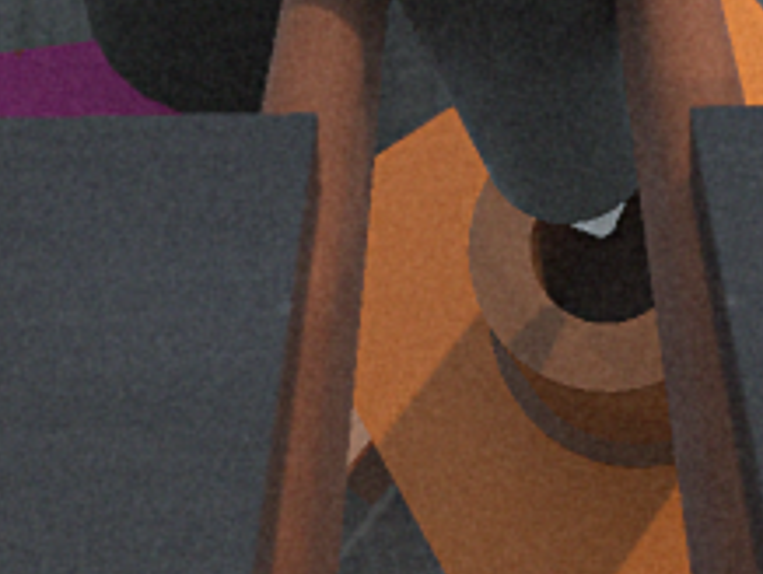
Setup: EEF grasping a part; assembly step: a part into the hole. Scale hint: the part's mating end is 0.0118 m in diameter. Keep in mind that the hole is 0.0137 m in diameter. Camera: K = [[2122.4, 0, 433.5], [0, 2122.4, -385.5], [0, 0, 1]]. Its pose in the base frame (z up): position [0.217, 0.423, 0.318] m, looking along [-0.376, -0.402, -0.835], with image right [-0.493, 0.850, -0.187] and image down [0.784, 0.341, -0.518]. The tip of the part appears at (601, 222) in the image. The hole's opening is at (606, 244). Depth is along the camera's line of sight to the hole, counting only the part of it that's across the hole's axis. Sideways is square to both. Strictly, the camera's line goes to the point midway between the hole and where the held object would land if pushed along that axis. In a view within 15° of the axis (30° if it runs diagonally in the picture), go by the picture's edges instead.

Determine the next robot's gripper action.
It's lined up and straight, so push it straight in.
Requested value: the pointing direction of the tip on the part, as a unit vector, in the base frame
[0.00, -0.01, -1.00]
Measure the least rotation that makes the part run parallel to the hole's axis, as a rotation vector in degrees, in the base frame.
[0, 0, 0]
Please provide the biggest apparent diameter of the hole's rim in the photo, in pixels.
156 px
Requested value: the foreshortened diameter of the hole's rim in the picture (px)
153 px
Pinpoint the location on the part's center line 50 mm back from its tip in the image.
(517, 12)
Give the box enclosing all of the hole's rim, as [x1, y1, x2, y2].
[530, 168, 683, 323]
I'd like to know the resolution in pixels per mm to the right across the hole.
11.3
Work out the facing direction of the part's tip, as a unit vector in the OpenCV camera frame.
[0.18, 0.52, 0.84]
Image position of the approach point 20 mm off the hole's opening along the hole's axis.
(577, 177)
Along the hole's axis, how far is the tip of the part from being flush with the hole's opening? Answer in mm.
6.0 mm
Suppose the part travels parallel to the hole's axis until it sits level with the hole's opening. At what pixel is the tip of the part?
(609, 241)
